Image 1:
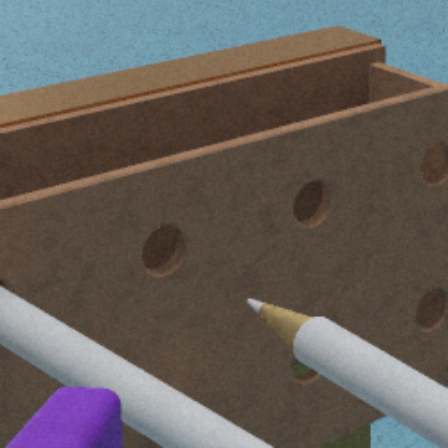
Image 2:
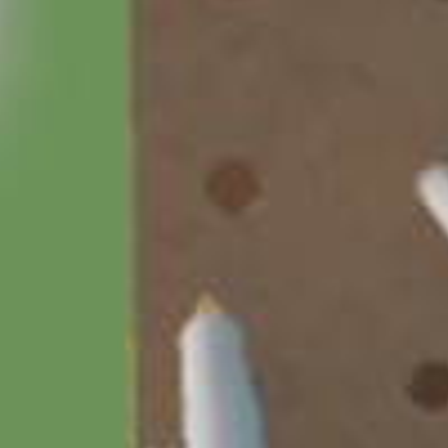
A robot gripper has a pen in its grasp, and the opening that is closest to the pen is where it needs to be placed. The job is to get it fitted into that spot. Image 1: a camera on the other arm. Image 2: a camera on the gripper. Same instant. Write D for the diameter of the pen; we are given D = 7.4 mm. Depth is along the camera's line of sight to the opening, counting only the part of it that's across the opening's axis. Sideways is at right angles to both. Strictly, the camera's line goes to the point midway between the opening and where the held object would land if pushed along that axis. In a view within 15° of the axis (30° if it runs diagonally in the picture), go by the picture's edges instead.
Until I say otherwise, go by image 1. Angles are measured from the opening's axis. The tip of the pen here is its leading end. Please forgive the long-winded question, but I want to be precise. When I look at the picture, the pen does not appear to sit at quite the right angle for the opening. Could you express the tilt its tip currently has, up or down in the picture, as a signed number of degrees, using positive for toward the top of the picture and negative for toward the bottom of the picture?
+2.6°

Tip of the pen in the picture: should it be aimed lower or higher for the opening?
lower

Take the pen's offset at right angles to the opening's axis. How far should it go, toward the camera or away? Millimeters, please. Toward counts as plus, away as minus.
-9.6 mm

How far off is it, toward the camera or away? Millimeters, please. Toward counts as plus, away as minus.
+9.6 mm

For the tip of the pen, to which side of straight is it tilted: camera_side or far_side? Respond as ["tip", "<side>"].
["tip", "far_side"]

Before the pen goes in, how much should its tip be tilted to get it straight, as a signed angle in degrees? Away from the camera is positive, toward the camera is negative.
-2.0°
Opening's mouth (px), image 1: (165, 249)
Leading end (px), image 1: (248, 300)
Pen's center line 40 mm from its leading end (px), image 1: (408, 396)
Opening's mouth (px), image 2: (233, 187)
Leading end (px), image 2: (207, 297)
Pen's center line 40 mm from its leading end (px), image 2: (218, 411)
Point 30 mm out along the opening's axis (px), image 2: (241, 230)
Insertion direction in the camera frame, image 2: [-0.06, -0.28, 0.96]
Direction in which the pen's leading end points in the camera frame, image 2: [-0.07, -0.33, 0.94]
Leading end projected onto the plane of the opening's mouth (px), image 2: (203, 239)
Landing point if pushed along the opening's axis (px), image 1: (123, 237)
